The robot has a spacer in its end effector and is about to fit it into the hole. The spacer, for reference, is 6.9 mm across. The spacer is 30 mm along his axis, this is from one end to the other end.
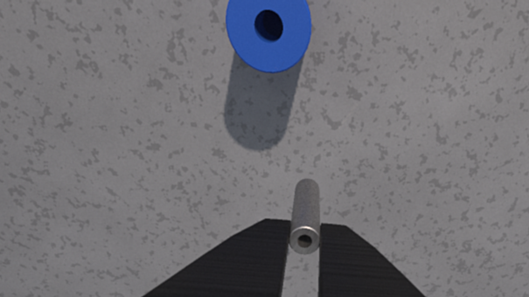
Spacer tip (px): [307, 190]
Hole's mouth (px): [268, 26]
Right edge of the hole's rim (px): [283, 26]
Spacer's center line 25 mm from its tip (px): [305, 230]
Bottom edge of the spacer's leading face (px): [307, 201]
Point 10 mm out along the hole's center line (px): [264, 29]
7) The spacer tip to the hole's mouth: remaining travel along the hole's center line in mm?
Hard to tell when looking along the axis: roughly 3 to 15 mm. A side view would help.
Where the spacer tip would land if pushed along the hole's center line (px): [307, 176]
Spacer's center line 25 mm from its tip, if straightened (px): [306, 236]
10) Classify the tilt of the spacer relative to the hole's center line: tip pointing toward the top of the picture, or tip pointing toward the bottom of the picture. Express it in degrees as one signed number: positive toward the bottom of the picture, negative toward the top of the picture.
3
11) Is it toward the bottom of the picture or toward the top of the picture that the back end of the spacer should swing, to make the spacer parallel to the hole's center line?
Down
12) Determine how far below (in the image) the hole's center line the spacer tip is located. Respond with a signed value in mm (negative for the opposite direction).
39.1
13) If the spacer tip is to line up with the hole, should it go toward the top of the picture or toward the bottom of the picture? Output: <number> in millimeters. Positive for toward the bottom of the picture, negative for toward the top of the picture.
-39.1
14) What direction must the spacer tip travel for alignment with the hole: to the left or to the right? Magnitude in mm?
Left, 8.4 mm
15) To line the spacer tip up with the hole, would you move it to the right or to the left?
Left
